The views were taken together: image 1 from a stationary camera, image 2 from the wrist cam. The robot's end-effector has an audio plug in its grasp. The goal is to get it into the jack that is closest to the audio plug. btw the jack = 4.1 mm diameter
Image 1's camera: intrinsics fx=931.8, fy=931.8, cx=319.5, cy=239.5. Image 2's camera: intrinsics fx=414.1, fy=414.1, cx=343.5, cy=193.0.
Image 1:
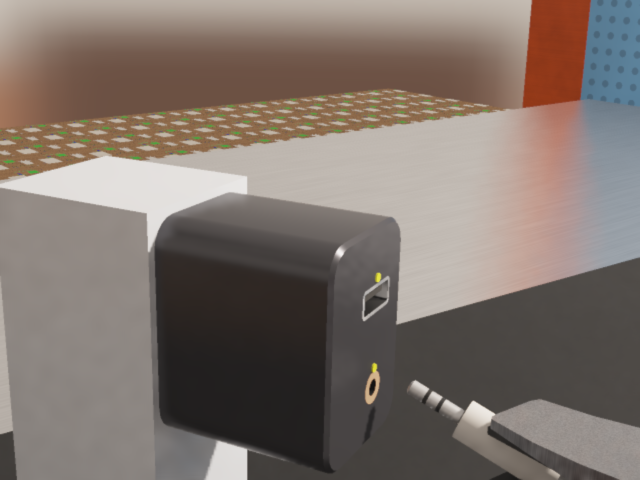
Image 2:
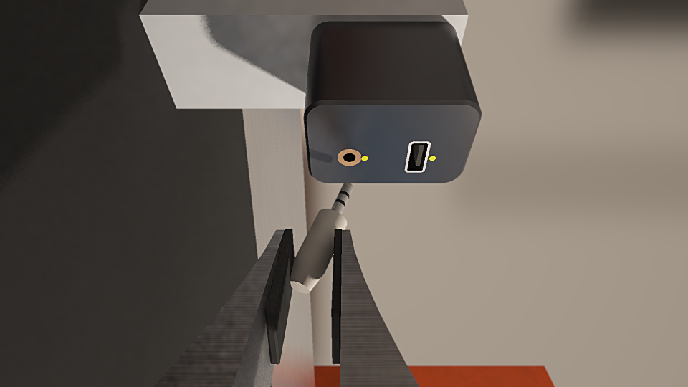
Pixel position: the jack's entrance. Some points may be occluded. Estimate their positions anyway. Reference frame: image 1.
(372, 387)
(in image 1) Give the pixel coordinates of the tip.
(409, 385)
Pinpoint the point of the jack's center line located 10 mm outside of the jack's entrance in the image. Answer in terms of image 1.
(413, 397)
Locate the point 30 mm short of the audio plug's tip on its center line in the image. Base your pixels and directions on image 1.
(526, 458)
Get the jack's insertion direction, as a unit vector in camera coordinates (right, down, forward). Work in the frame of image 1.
[-0.89, -0.15, 0.43]
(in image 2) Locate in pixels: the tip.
(349, 184)
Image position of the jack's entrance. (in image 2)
(349, 157)
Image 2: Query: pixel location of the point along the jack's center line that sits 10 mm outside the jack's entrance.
(349, 181)
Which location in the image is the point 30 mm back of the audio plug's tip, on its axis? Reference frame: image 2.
(310, 263)
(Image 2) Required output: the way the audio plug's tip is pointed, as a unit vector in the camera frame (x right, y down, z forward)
[0.36, -0.74, 0.57]
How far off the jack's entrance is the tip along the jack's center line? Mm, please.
7.0 mm
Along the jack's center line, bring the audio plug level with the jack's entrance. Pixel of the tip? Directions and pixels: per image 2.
(348, 168)
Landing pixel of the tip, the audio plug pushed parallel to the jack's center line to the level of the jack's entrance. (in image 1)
(381, 379)
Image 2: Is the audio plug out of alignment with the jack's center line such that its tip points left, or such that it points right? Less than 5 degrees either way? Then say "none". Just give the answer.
Right
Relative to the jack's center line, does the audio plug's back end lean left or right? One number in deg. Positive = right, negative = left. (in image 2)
-21.1
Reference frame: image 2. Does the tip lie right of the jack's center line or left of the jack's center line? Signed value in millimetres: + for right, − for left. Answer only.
-0.2
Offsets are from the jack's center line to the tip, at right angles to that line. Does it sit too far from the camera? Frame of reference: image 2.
Yes.
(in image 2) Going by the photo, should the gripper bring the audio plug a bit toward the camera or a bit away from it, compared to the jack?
A bit toward the camera, 5.3 mm.
